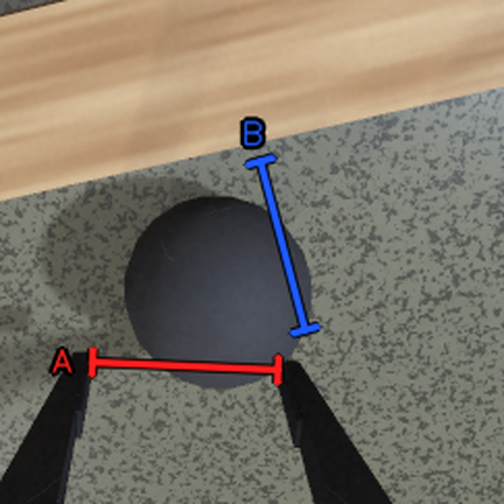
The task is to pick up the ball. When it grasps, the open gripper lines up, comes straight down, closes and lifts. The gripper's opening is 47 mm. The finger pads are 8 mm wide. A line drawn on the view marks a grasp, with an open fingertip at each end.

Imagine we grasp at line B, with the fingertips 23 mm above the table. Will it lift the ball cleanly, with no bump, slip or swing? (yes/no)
no
